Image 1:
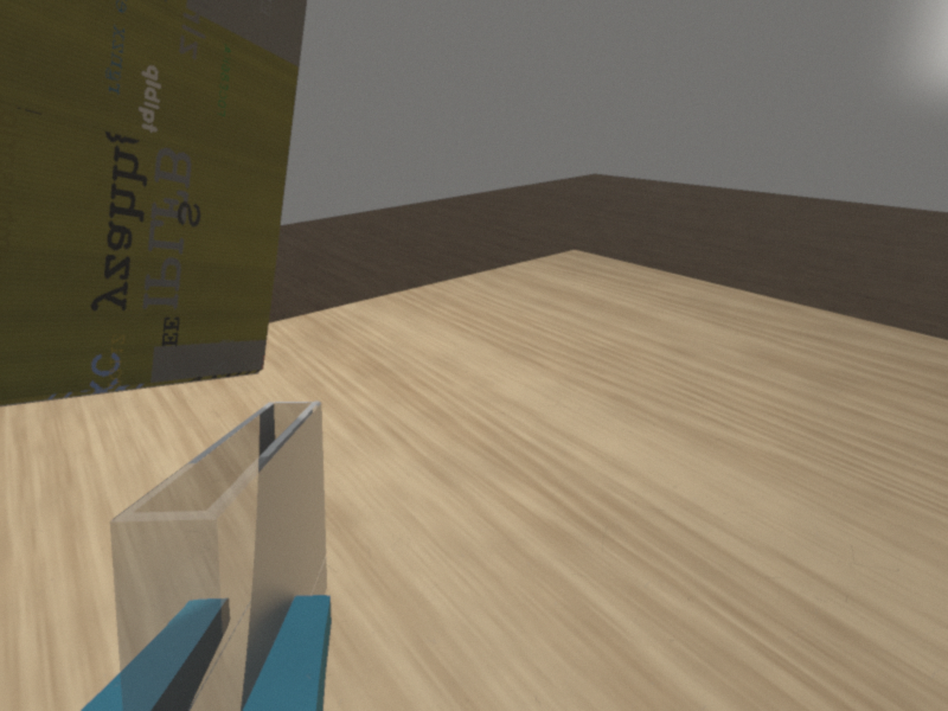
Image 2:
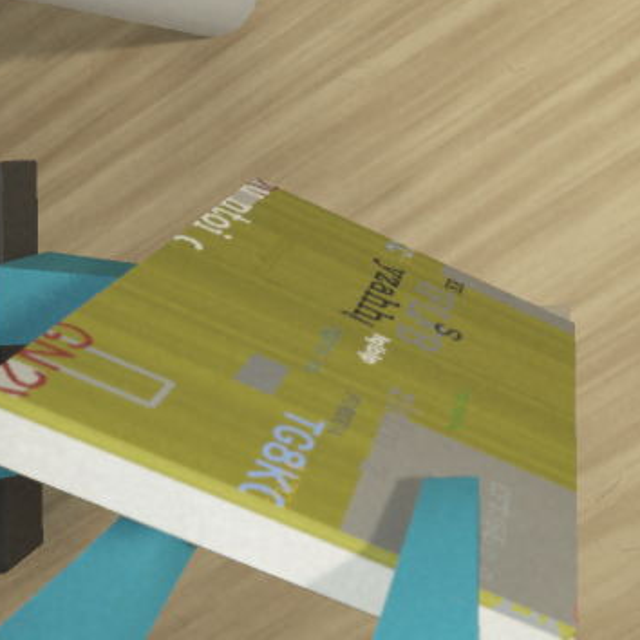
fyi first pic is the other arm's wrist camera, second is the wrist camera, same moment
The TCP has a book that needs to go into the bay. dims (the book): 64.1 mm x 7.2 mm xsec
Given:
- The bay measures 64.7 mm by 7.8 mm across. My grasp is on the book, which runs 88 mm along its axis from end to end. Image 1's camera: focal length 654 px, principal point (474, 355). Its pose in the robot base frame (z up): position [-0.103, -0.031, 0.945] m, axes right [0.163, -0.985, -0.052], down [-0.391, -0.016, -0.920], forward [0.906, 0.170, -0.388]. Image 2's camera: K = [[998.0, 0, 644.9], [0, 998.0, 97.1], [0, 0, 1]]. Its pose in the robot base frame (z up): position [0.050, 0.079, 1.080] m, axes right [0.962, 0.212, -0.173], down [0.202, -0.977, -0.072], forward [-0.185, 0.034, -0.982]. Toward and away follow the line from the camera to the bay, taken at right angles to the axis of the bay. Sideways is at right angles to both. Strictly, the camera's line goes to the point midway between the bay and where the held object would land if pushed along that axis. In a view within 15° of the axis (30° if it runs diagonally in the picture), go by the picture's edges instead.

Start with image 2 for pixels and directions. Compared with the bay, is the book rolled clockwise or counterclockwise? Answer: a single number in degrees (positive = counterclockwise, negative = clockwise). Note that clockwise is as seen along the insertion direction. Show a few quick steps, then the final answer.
Across its leading end, its midline runs from (252, 194) to (564, 336)
Matched to the bay, that would run from (237, 272) to (581, 261)
So it's rolled about 28° clockwise
Answer: -28
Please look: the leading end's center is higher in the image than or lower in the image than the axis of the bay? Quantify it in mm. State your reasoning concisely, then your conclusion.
Leading end at (411, 266), bay at (398, 382)
Gap along the axis ≈ 8.1 mm
Pushed straight in, it lands at (417, 260)
Its miss has a component of 121.5 px up in the image
Scale that way ≈ 5.17 px/mm
Offset = 121.5 / 5.17 = 23.5 mm
Answer: 23.5 mm higher
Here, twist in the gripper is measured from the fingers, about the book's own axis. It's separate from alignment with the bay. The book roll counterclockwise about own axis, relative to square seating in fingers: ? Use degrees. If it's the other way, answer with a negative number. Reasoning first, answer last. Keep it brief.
Across its leading end, its midline runs from (252, 194) to (564, 336)
Square in the fingers, that would run from (237, 272) to (581, 261)
So it's rolled about 28° clockwise
Answer: -28
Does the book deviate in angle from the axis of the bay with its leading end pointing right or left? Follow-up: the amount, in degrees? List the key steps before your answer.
Leading end at (411, 266)
50 mm back along its center line: (354, 383)
If it were straight, that would be at (366, 324)
The difference has a component of 12.8 px left
At about 7.52 px/mm, that's 12.8 / 7.52 = 1.7 mm
Its tail end leans asin(1.7 / 50) = 2° that way, so its leading end points right
Answer: 2° right
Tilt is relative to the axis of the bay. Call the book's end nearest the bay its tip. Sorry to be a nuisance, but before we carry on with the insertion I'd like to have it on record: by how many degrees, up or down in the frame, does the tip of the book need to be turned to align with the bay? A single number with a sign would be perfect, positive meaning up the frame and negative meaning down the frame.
-9°
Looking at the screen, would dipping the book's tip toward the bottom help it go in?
Yes
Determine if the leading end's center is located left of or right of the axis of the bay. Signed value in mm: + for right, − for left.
3.4
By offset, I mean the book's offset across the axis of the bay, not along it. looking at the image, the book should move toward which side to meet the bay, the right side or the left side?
the left side
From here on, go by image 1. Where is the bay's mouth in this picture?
(250, 440)
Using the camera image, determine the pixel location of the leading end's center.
(106, 388)
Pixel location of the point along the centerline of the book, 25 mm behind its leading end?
(119, 232)
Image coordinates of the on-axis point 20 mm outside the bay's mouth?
(245, 314)
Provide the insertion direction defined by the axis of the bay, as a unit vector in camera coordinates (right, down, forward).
[0.00, 0.99, 0.11]
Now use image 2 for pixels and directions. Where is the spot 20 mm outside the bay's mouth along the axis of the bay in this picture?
(382, 413)
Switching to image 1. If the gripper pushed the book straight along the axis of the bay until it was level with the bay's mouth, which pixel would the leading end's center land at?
(110, 437)
